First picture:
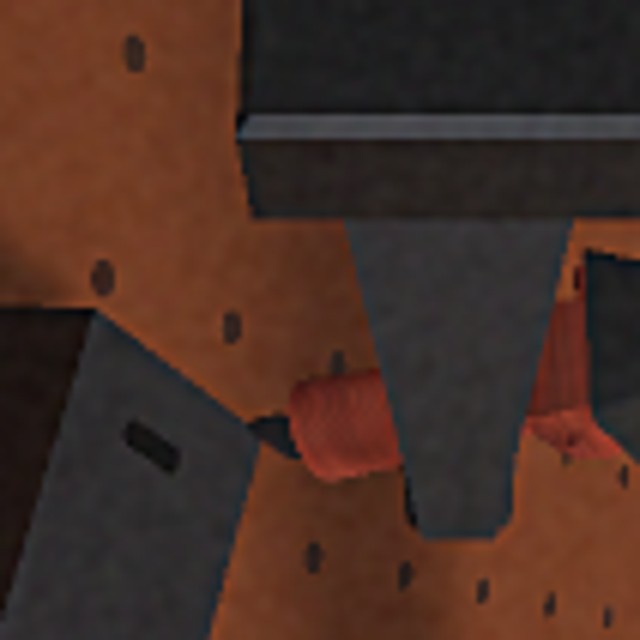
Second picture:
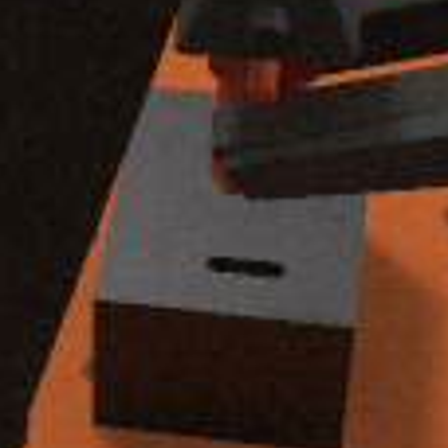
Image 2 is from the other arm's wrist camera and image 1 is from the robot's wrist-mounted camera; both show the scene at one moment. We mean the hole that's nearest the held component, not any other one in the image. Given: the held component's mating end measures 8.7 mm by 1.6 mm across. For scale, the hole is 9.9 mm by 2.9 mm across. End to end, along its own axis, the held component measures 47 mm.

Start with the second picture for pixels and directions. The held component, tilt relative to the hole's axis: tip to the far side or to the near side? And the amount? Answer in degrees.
13 degrees to the far side
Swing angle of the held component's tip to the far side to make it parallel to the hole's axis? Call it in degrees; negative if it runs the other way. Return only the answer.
-13
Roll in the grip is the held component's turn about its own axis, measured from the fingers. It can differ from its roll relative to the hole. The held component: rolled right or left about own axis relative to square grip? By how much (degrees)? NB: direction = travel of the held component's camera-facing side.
2 degrees right
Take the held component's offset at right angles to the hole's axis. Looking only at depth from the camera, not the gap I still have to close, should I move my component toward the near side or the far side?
Toward the far side.
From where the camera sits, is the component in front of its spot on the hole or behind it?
in front
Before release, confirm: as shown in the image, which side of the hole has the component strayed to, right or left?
Right
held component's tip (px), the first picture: [270, 439]
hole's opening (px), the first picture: [152, 446]
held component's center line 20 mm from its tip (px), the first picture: [456, 403]
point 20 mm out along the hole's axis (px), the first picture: [321, 458]
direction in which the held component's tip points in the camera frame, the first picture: [-0.91, 0.16, 0.39]
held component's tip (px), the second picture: [257, 190]
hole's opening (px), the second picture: [245, 267]
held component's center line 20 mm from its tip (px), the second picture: [263, 92]
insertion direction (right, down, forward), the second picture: [0.04, 0.74, 0.67]
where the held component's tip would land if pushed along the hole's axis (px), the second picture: [252, 274]
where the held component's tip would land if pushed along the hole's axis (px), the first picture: [150, 432]
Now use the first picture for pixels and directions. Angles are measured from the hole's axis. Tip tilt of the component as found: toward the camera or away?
As found, the tip is tilted 4° toward the camera.
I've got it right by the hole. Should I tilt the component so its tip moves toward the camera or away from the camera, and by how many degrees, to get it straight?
Tip away from the camera, 4°
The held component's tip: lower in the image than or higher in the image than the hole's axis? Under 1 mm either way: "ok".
higher
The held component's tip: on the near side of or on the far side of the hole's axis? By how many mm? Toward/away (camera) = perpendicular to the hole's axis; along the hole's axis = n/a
0 mm
